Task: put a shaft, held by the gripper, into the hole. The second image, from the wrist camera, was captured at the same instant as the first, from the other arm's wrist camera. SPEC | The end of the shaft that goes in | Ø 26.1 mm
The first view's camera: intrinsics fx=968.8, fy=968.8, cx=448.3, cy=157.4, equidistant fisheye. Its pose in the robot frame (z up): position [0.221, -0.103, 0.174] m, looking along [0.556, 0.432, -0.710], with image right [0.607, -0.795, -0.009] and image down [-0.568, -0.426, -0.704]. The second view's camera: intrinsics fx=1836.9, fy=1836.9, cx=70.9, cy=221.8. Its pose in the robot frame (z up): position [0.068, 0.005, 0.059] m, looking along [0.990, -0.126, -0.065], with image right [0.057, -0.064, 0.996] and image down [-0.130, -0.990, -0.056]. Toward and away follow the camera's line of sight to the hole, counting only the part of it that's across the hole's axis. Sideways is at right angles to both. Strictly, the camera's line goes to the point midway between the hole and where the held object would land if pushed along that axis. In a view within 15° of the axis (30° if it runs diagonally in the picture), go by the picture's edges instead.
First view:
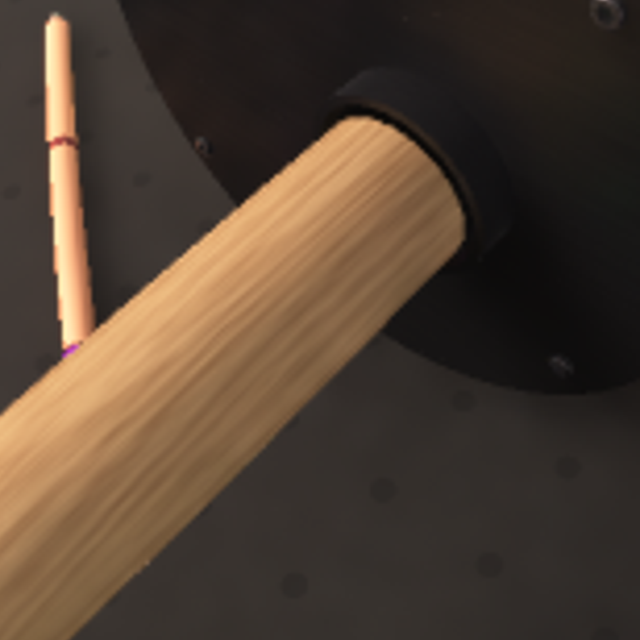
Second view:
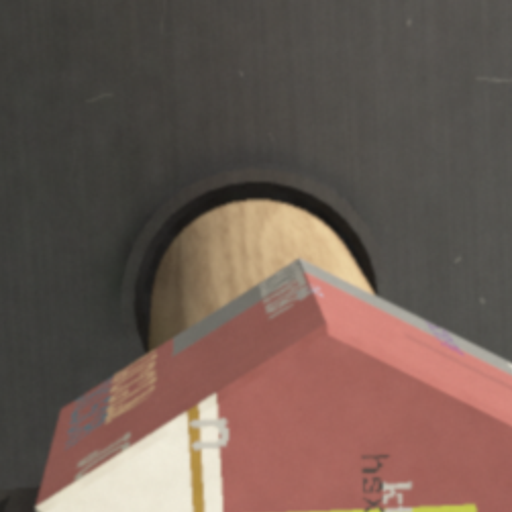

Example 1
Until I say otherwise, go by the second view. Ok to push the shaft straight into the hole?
Yes. It's lined up and straight, so push it straight in.
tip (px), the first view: (394, 189)
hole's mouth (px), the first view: (394, 188)
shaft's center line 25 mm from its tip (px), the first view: (281, 294)
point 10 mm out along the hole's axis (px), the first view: (351, 228)
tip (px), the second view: (256, 304)
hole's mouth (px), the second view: (255, 302)
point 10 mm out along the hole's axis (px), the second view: (259, 317)
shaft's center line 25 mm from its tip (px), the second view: (266, 344)
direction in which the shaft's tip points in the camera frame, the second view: [0.06, -0.14, 0.99]
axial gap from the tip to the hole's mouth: 0.2 mm
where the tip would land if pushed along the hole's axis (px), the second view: (256, 304)
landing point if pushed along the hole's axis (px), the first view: (395, 188)
